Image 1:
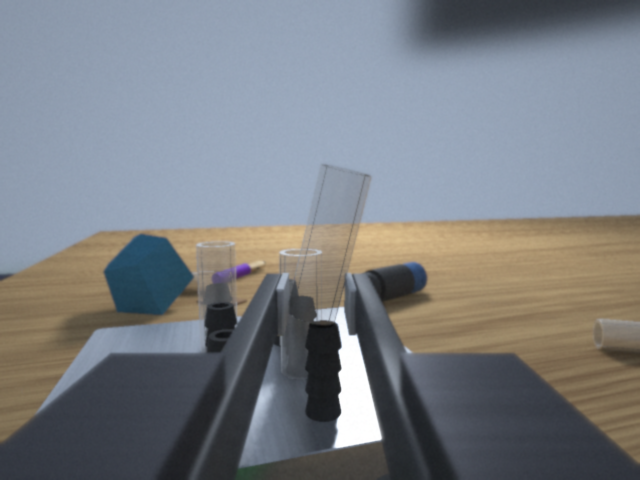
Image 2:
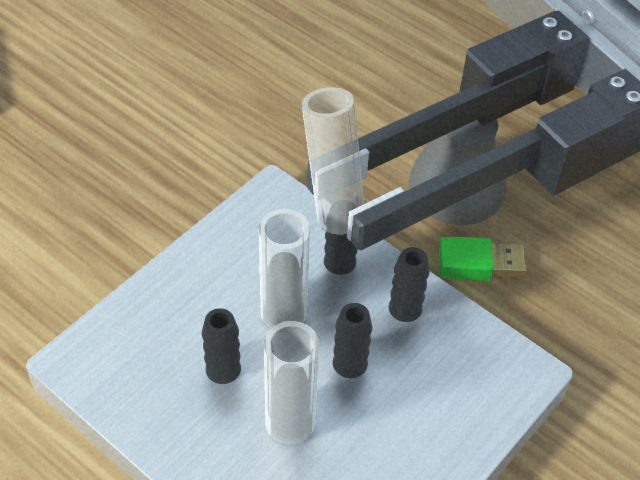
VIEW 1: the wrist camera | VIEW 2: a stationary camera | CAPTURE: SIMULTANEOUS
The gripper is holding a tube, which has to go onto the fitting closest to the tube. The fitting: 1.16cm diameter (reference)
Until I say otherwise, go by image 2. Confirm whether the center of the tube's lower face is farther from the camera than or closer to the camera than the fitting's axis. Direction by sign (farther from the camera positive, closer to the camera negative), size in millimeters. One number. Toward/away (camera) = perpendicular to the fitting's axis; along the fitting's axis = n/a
-5.3
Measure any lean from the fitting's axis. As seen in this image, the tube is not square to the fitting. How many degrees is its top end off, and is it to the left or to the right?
8 degrees, to the left
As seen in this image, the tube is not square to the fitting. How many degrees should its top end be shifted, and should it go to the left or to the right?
8 degrees, to the right
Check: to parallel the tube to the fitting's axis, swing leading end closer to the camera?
No
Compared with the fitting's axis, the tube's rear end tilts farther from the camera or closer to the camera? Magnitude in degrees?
10 degrees farther
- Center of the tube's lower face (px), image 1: (311, 315)
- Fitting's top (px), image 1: (323, 325)
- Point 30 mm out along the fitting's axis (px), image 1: (323, 227)
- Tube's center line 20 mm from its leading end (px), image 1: (325, 253)
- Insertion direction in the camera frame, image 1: [0.00, 0.99, 0.14]
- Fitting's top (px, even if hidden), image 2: (343, 210)
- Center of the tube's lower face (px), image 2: (341, 219)
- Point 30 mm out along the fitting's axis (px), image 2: (348, 148)
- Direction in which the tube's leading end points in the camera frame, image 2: [0.10, 0.75, 0.66]
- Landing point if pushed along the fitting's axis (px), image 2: (341, 222)
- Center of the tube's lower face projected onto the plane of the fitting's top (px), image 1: (311, 321)
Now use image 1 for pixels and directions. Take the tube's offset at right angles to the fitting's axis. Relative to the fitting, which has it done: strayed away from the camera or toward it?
away
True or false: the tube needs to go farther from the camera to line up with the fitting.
False
